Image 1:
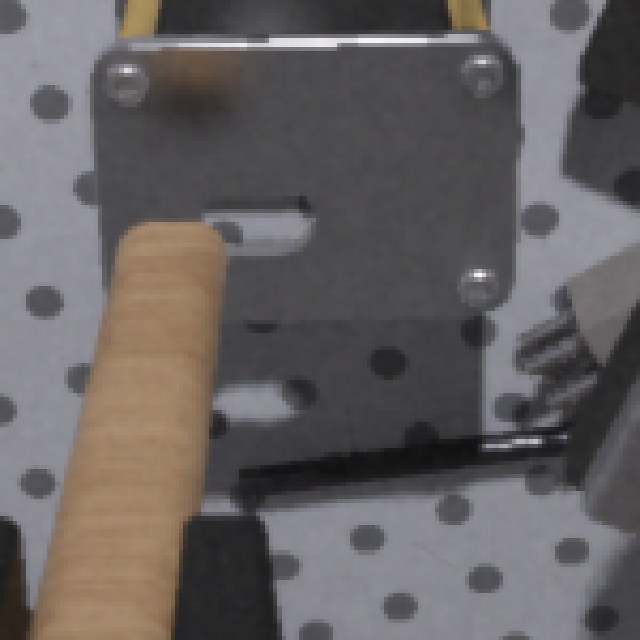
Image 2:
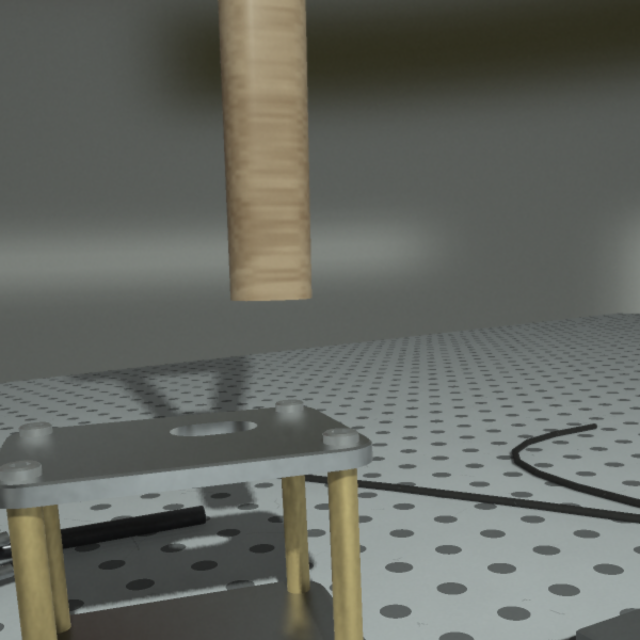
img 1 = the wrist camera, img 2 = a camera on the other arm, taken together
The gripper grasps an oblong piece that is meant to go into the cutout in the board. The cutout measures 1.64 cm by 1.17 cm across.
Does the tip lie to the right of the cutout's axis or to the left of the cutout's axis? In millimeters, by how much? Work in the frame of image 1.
11.3 mm left
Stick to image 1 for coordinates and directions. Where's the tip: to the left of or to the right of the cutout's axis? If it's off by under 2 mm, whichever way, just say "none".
Left
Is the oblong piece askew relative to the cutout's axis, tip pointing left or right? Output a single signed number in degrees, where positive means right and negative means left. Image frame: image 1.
1
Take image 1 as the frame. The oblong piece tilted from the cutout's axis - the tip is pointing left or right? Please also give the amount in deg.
1° right
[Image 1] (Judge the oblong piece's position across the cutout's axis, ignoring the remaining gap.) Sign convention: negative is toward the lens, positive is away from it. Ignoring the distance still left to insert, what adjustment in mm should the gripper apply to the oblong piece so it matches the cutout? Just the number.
7.0
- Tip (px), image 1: (172, 255)
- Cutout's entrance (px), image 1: (258, 220)
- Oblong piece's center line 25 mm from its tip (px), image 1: (155, 357)
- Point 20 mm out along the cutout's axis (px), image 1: (255, 293)
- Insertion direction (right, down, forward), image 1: [-0.01, -0.36, 0.93]
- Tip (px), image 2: (271, 298)
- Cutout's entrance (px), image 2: (213, 428)
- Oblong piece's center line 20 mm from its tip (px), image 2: (267, 180)
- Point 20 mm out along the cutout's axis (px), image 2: (206, 321)
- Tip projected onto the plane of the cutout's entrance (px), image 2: (278, 430)
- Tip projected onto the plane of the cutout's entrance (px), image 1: (183, 172)
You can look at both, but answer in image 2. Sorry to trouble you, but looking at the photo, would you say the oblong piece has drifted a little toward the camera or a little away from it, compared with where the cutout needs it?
toward
